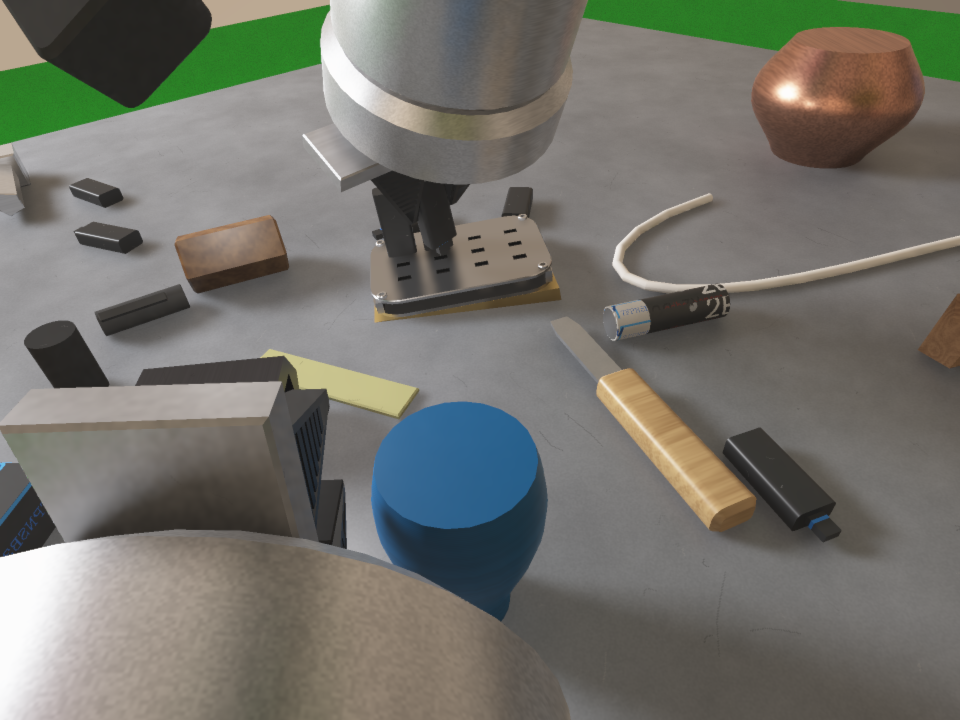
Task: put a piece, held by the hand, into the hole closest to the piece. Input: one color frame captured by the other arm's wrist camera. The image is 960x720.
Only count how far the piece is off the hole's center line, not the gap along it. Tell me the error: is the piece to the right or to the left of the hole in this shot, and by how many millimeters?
To the right, 2 millimeters
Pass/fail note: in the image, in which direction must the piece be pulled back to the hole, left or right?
Left
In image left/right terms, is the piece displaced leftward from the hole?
No
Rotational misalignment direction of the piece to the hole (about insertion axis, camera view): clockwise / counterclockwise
counterclockwise
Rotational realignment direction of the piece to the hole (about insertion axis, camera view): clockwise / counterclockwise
clockwise
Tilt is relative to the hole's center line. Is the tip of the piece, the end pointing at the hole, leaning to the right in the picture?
Yes
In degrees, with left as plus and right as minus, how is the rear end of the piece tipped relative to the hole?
+4°
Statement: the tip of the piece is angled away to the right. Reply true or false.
true
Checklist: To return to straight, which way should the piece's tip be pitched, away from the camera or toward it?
The tip should be pitched 9° toward the camera.
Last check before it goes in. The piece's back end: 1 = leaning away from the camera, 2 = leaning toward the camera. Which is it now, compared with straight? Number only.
2
